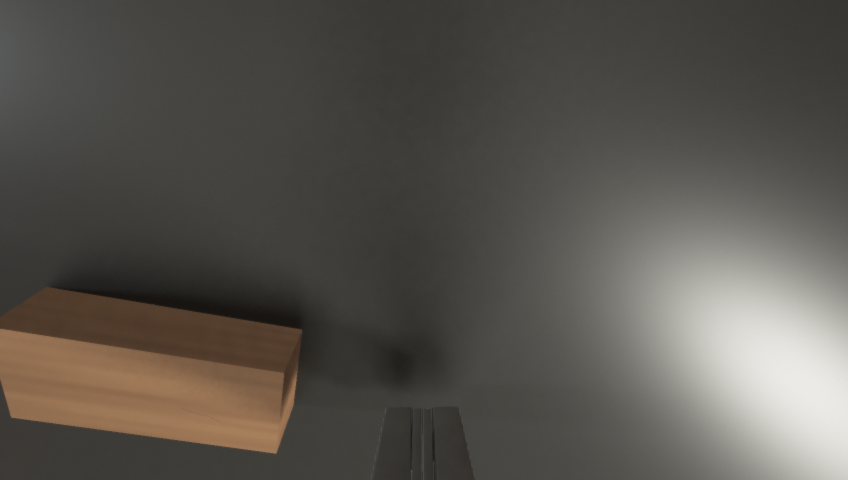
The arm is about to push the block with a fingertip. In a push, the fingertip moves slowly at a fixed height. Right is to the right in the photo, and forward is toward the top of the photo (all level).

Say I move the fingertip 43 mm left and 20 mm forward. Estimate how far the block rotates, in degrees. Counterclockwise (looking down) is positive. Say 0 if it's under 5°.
15

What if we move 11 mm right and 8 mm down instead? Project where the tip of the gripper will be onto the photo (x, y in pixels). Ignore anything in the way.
[460, 400]

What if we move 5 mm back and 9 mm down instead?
[422, 411]
